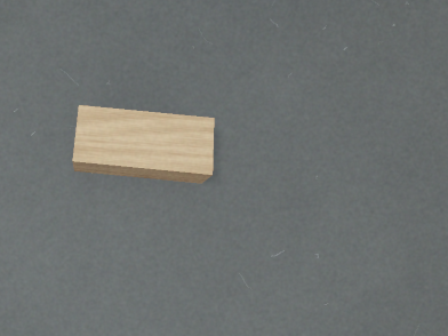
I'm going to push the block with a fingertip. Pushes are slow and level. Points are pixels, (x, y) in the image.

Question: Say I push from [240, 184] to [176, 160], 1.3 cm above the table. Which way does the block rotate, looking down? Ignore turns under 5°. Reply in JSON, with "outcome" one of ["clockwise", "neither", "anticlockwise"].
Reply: {"outcome": "neither"}

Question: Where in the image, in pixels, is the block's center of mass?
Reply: [141, 145]

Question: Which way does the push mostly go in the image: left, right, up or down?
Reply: left
